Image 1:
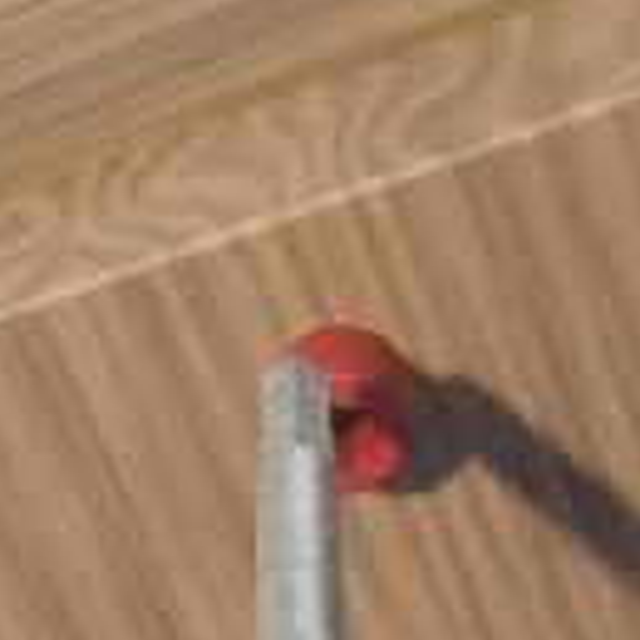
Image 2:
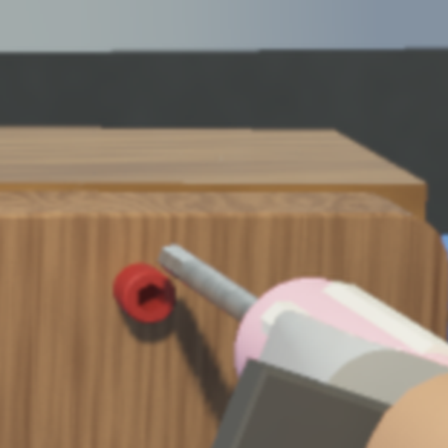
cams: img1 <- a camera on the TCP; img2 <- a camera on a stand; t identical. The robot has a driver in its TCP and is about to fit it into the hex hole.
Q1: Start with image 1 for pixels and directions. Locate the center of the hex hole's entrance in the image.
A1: (340, 437)

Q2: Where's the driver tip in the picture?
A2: (294, 388)

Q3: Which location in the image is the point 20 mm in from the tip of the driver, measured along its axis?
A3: (299, 583)

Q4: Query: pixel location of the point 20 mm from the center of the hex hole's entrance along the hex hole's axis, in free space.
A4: (335, 627)

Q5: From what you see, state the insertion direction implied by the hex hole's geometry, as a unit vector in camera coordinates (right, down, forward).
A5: [0.05, -0.56, 0.82]

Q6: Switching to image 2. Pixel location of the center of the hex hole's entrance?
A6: (150, 297)

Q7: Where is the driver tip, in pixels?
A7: (170, 257)

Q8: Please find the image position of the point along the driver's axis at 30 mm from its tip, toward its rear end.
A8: (239, 304)

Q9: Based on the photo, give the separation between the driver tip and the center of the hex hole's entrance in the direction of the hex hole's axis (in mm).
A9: 7.8 mm

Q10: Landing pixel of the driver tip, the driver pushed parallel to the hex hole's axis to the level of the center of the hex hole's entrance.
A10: (155, 247)

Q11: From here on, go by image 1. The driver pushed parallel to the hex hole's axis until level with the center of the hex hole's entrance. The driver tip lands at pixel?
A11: (297, 321)

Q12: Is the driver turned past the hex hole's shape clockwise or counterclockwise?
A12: clockwise

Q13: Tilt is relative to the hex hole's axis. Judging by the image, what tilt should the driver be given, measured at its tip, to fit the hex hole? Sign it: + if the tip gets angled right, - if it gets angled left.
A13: 2.1°

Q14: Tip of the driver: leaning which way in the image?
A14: Left

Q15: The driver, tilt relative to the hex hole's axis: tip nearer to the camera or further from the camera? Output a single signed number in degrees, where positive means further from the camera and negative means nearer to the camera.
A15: +0.3

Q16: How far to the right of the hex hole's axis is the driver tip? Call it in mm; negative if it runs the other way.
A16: -2.7

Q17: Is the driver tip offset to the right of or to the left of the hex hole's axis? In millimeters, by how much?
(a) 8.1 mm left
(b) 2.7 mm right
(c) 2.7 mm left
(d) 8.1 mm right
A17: c

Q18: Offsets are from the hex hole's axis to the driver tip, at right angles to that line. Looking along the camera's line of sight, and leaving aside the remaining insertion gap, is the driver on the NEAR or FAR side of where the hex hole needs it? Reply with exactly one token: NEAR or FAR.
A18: NEAR

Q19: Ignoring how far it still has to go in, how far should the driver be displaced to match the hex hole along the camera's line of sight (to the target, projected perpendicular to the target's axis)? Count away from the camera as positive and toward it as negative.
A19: +7.6 mm

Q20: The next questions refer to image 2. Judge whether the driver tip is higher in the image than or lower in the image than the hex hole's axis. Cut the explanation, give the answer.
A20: higher

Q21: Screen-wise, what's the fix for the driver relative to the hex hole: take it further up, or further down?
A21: Take it further down on the screen.
